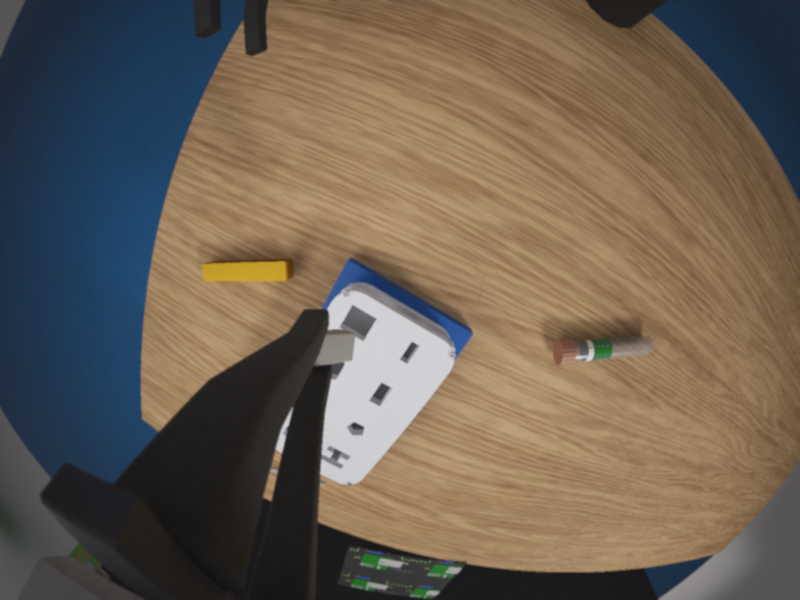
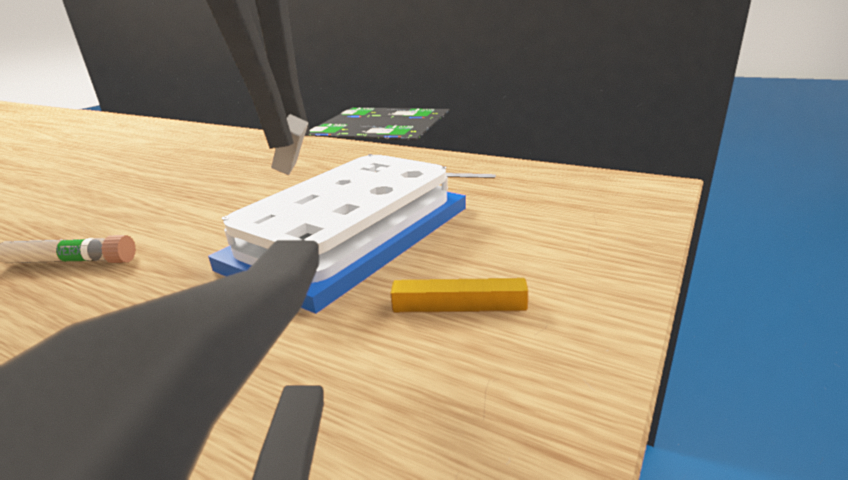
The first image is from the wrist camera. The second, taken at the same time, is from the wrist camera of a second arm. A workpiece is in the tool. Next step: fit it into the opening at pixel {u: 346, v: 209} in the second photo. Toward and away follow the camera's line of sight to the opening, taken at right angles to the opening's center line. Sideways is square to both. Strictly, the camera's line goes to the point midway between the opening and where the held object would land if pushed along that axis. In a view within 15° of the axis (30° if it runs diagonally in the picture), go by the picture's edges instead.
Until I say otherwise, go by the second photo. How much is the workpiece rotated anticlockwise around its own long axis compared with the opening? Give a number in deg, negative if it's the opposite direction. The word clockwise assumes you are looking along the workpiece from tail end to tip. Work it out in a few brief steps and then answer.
Across its tip, its midline runs from (275, 161) to (292, 168)
Matched to the opening, that would run from (278, 159) to (289, 170)
So it's rolled about 28° anticlockwise
Answer: 28

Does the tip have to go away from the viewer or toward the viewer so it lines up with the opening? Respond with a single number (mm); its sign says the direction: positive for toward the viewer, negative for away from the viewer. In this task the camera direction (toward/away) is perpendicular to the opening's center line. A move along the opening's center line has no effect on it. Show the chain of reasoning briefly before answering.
The second photo: tip at (283, 165), opening at (346, 209)
The first photo: tip at (346, 344), opening at (332, 367)
Let g be the gap along the axis, d the offset away from the second photo's camera, and s the offset to the right in the second photo
s ≈ -32.5 mm
In the second photo it looks 29.0 mm out along the axis: 0.92 g + 0.39 d + 0.02 s = 29.0
In the first photo it looks 0.5 mm across the axis (right is positive): 0.75 d - 0.66 s = 0.5
Solving: g = 44.1 mm, d = -27.9 mm
Answer: -27.9

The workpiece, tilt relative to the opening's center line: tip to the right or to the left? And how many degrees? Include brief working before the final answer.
Tip at (283, 165)
20 mm back along its center line: (291, 138)
If it were straight, that would be at (277, 130)
The difference has a component of 13.0 px to the right
At about 1.9 px/mm, that's 13.0 / 1.9 = 6.8 mm
Its tail end leans asin(6.8 / 20) = 20° that way, so its tip points to the left
Answer: Left, 20°

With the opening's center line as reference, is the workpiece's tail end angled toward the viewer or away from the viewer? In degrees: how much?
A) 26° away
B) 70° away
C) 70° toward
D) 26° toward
D

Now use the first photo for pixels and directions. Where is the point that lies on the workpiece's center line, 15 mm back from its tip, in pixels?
(324, 346)

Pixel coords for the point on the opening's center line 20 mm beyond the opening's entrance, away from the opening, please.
(323, 382)

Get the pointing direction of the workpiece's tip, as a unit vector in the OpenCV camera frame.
[0.52, 0.08, 0.85]

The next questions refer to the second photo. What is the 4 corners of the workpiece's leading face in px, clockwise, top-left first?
(279, 155), (296, 162), (288, 175), (271, 168)

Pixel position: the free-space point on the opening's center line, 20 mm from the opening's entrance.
(342, 180)

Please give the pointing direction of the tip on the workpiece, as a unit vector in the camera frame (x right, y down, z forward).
[-0.39, 0.62, 0.68]

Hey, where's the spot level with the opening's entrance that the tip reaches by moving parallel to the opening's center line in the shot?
(297, 234)

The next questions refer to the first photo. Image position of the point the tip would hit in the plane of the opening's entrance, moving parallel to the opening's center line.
(362, 316)

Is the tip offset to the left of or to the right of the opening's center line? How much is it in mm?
Right, 0.7 mm

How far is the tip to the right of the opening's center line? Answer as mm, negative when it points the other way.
0.7
